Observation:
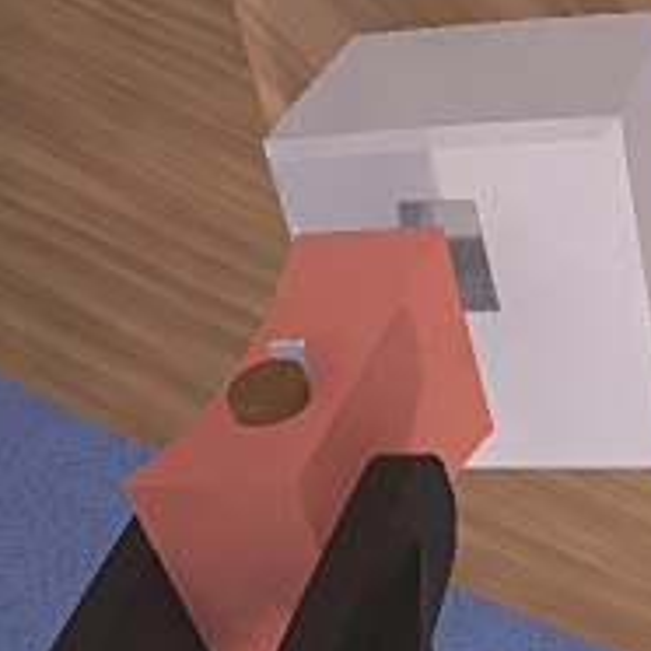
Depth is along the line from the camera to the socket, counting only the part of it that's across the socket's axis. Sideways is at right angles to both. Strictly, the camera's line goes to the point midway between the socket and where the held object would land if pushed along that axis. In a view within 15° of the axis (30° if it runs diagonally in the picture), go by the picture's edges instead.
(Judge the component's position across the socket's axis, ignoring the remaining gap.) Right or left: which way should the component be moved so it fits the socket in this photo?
right

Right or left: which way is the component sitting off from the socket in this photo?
left

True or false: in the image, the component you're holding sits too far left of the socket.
True

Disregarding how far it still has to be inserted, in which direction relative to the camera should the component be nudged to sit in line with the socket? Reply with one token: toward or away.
away
